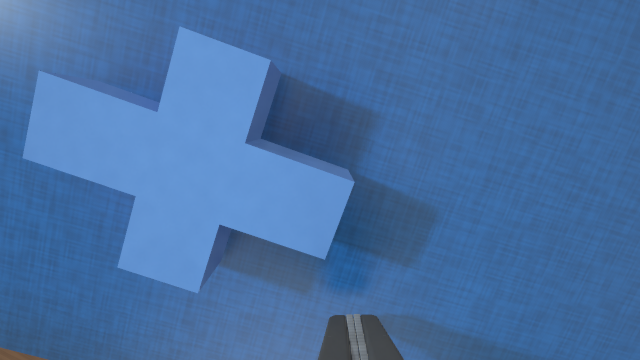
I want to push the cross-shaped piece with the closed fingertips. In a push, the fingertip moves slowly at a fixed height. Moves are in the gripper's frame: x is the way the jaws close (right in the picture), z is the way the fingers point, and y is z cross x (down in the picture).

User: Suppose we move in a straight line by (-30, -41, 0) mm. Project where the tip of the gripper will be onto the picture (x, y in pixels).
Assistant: (264, 210)

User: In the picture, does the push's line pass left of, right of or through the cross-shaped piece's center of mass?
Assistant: Right of it

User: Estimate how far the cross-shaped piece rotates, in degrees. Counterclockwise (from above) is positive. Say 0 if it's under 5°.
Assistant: 10
